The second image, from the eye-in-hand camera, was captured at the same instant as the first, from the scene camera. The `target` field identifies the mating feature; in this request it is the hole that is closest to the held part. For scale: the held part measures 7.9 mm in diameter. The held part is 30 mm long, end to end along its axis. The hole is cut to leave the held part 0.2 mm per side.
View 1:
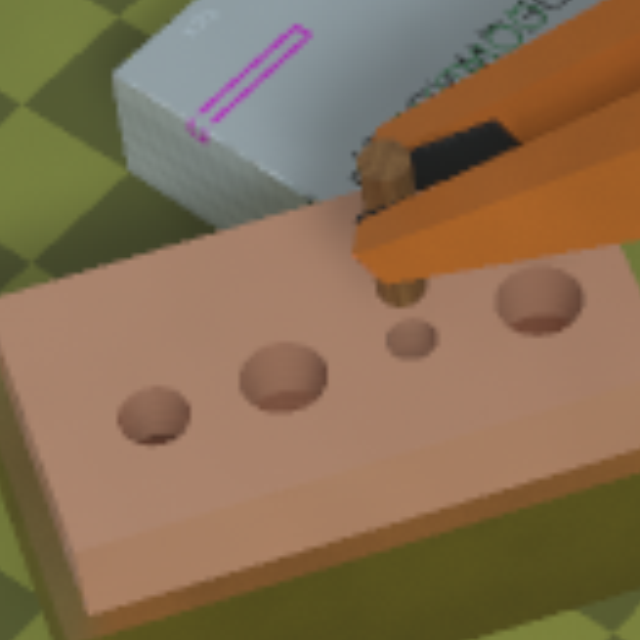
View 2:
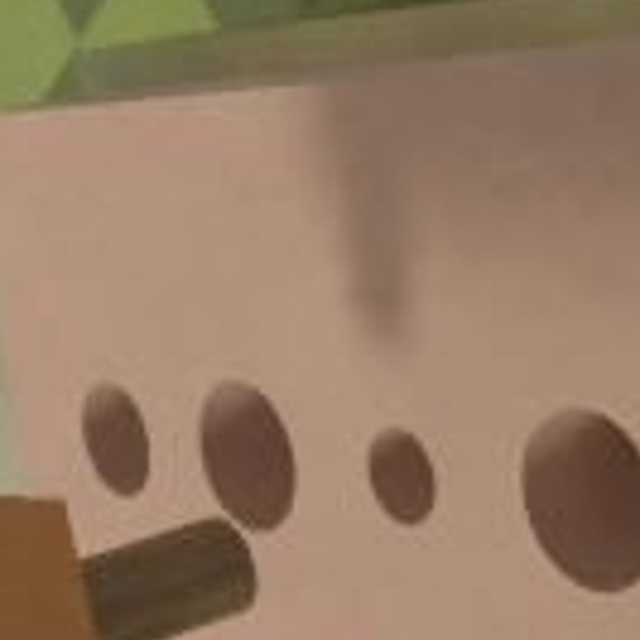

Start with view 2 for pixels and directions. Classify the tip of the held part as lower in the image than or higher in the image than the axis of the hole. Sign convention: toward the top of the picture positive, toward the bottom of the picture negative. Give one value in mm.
-3
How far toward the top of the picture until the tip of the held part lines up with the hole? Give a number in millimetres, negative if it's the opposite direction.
3
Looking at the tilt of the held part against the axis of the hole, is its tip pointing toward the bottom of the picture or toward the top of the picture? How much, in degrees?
1° up
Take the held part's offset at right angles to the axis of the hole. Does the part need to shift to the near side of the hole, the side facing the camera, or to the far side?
near
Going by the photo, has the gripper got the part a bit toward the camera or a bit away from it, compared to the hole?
A bit away from the camera, 2 mm.
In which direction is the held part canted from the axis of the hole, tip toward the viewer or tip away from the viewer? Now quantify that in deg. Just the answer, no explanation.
2° toward
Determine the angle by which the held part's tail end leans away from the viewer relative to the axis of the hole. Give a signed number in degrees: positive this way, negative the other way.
2
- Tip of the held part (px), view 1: x=401, y=286
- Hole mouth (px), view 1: x=411, y=339
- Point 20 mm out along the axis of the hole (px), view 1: x=403, y=255
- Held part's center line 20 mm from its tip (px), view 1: x=390, y=204
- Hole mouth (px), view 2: x=401, y=476
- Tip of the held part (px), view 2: x=226, y=564
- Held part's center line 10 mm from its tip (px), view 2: x=119, y=601
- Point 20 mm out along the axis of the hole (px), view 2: x=201, y=537
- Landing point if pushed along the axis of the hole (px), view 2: x=393, y=512
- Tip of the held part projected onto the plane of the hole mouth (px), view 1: x=408, y=356
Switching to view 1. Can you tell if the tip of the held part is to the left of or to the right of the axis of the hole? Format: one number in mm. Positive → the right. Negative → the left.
-1
